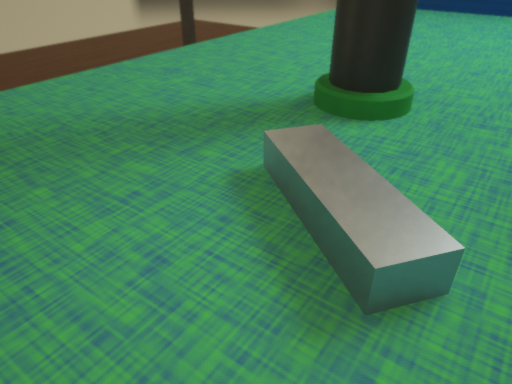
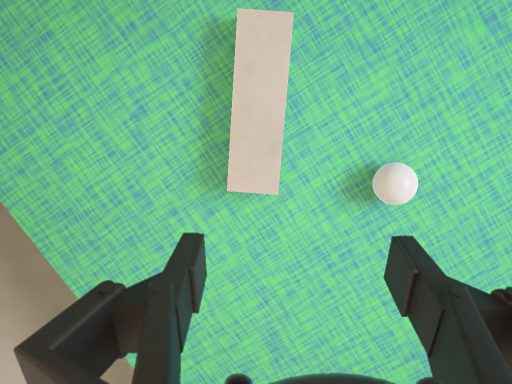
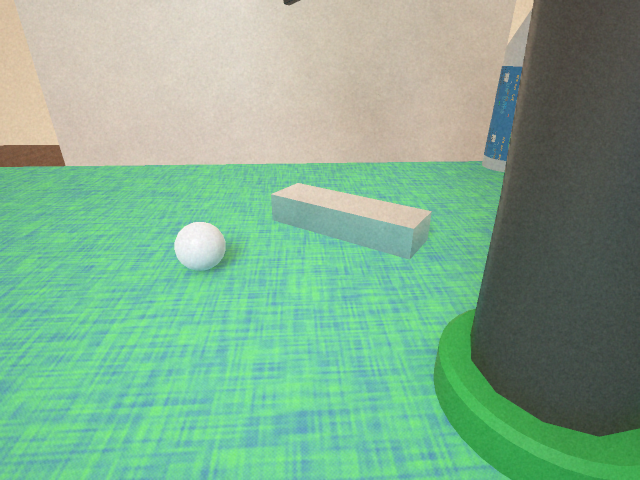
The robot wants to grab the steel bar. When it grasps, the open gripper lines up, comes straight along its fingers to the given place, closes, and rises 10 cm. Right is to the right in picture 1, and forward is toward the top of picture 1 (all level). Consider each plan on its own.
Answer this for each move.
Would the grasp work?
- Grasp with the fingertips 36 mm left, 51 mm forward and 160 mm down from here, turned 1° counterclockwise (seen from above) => Yes.
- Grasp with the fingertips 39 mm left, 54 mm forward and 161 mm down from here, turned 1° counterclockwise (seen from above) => Yes.
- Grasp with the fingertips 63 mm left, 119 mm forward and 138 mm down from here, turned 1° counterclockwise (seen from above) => No.
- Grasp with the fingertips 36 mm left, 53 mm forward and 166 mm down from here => Yes.
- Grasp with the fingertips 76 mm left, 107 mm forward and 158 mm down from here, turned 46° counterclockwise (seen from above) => No.
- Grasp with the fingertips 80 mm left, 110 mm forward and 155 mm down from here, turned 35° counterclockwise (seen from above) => No.
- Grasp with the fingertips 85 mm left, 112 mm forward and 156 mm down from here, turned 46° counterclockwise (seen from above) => No.
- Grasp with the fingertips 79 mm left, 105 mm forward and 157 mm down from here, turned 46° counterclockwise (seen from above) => No.
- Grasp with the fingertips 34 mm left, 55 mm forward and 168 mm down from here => Yes.
